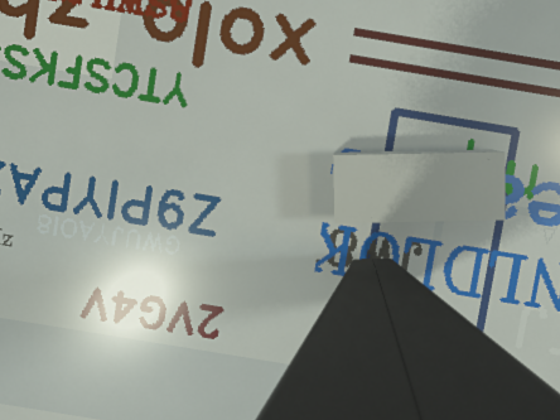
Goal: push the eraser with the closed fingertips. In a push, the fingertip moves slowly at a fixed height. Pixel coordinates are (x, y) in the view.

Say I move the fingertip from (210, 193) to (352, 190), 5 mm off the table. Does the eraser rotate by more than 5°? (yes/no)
no
